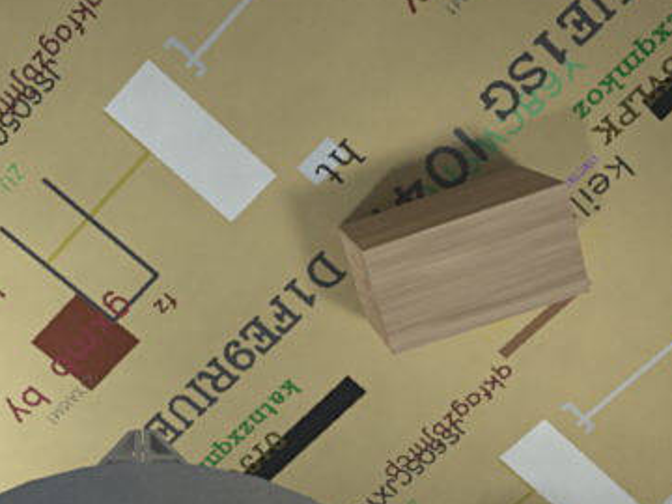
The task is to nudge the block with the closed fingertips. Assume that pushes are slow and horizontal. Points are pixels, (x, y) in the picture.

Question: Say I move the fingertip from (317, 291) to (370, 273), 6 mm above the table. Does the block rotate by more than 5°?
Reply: No
